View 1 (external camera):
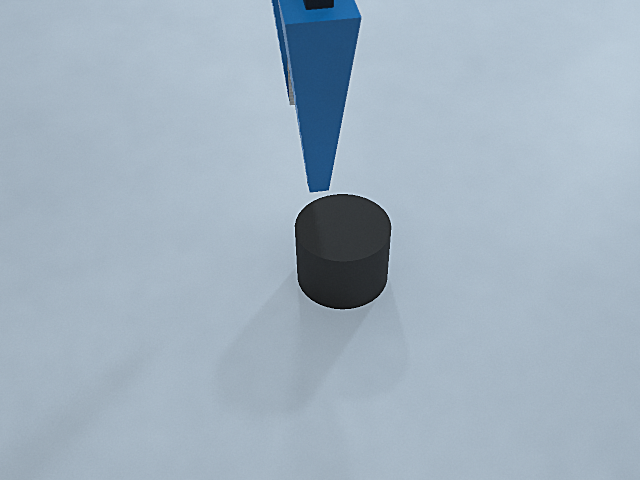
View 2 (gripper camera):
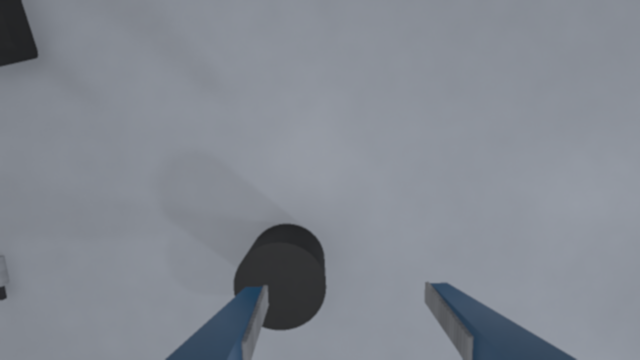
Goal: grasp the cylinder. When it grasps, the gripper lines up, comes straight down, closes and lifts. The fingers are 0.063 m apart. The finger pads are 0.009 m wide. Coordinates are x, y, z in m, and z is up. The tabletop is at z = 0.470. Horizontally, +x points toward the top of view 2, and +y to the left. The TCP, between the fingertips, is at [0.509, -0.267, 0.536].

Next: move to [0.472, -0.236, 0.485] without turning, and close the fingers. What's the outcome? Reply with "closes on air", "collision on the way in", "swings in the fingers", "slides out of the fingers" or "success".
slides out of the fingers
